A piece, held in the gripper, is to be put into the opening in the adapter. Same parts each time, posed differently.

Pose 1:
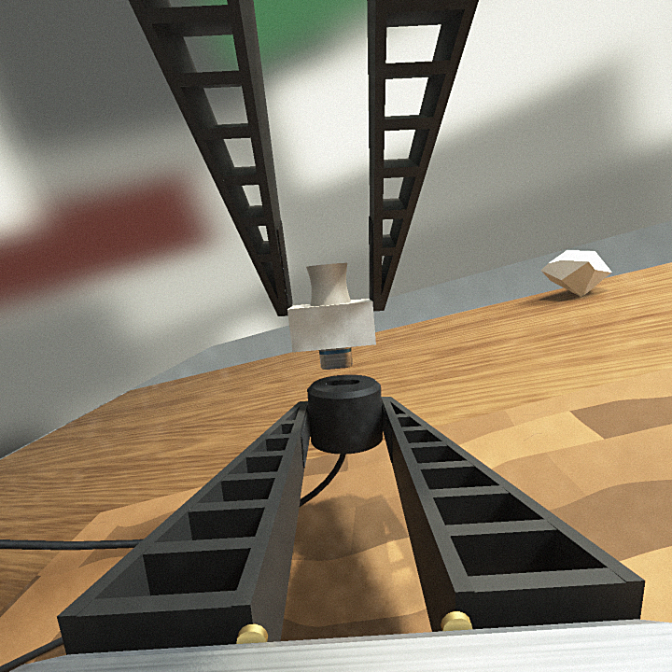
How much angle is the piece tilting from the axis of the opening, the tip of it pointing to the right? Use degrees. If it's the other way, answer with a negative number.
2

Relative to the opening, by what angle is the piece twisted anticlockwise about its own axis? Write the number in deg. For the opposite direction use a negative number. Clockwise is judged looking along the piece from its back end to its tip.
0

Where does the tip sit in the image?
x=336, y=366

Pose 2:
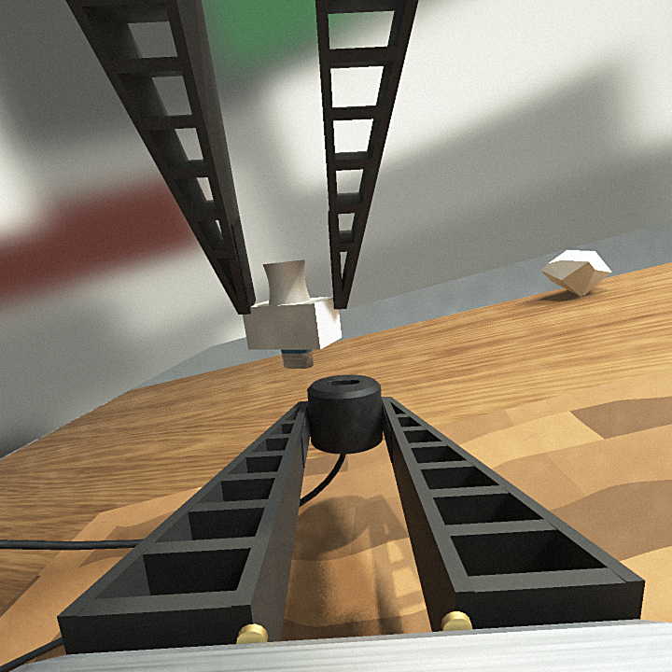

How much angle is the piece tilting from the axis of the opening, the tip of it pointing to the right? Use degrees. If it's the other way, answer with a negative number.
3

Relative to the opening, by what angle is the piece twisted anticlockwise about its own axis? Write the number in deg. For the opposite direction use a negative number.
-25

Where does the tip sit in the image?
x=298, y=366

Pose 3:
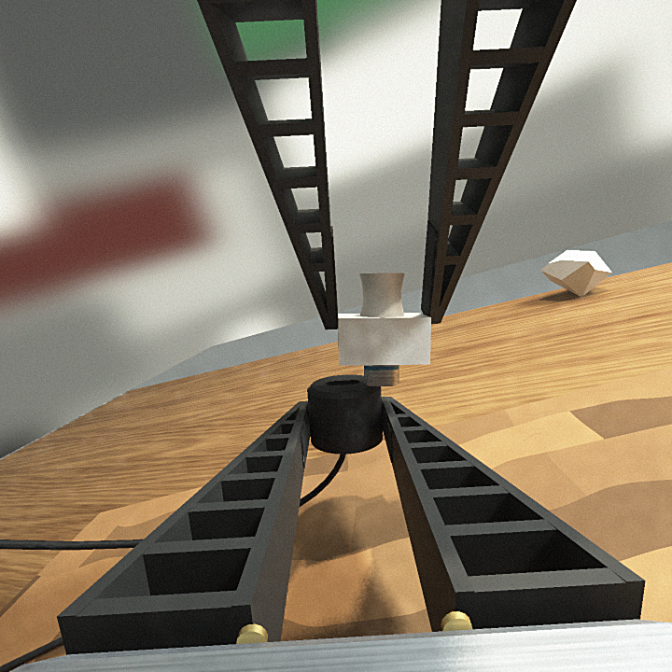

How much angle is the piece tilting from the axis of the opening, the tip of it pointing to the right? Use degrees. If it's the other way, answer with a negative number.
-3

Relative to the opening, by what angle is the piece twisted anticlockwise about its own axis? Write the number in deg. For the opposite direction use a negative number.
0

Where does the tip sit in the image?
x=381, y=384

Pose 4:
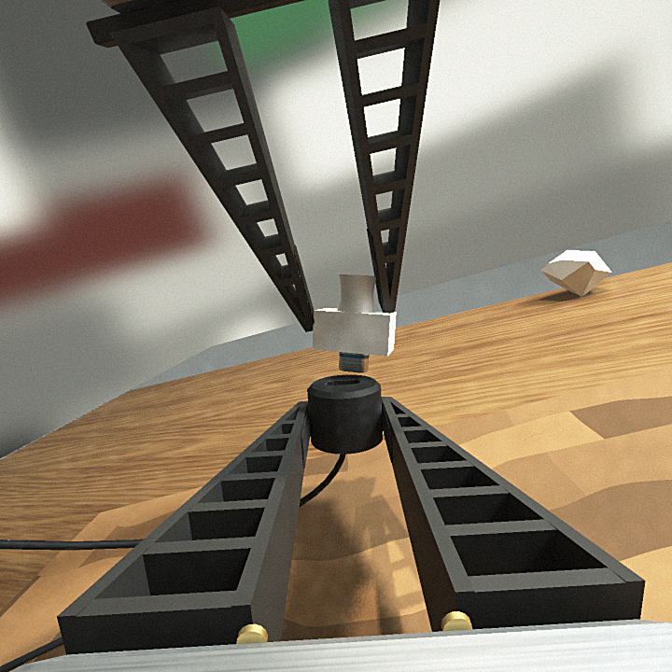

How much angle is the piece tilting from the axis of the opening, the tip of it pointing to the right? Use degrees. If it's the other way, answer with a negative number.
-6

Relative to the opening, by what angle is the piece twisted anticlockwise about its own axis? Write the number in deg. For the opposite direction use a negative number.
-16

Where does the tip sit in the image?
x=353, y=370

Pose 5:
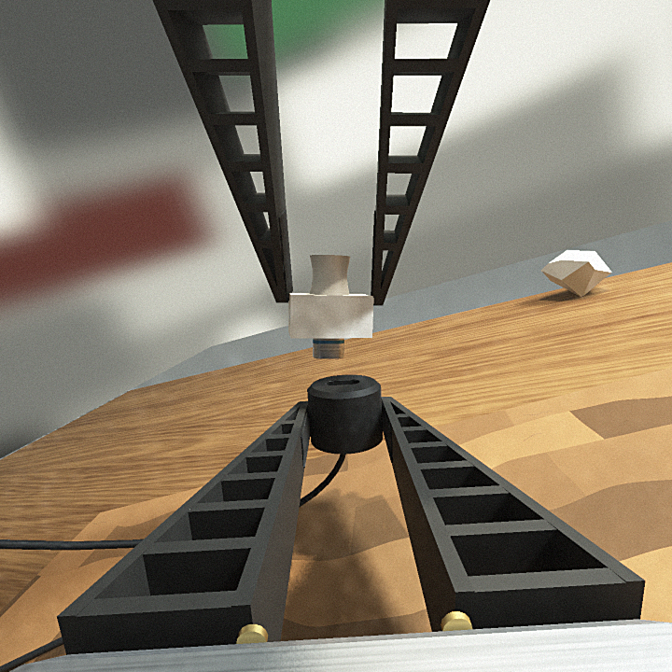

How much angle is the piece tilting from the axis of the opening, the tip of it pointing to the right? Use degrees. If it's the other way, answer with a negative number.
-4

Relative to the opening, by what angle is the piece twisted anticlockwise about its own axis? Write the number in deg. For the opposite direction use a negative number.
11

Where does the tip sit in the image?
x=328, y=357
